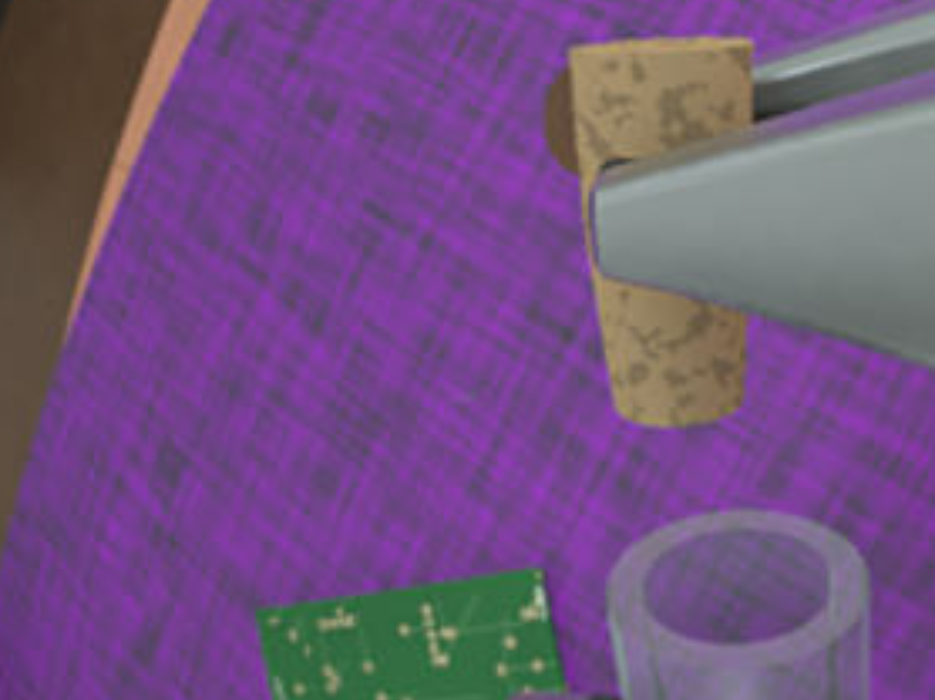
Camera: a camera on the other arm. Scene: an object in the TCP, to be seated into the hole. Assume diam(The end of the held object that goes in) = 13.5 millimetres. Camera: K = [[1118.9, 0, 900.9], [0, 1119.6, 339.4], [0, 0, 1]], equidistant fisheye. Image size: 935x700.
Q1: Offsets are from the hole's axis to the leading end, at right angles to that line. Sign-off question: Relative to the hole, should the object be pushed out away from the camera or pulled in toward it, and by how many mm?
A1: In toward the camera, 19.6 mm
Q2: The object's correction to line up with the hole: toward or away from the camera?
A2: Toward
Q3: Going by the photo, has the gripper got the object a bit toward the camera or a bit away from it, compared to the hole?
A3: A bit away from the camera, 19.6 mm.
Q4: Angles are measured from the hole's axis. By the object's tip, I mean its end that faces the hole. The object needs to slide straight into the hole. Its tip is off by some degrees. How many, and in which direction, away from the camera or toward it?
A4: 5 degrees, toward the camera.
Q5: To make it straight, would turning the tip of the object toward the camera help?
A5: No
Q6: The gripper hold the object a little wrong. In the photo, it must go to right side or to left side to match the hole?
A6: Right side
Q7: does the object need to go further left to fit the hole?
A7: no
